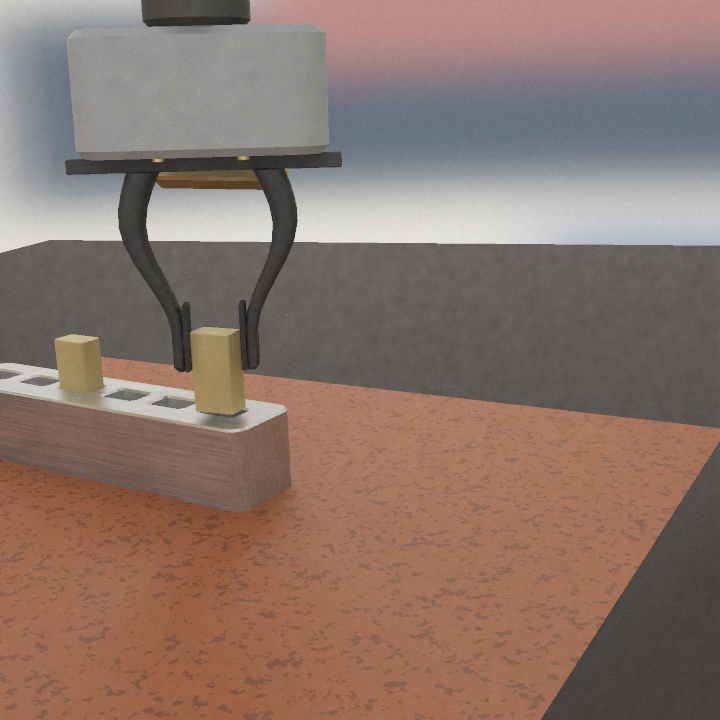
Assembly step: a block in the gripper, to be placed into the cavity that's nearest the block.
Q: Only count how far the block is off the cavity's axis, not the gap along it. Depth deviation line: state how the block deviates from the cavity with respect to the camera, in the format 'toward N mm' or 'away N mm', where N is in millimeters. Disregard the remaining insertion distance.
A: toward 6 mm
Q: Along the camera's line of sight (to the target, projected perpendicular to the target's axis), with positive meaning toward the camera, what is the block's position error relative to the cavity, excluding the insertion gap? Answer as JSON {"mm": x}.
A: {"mm": 6}
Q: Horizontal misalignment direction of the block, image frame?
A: left
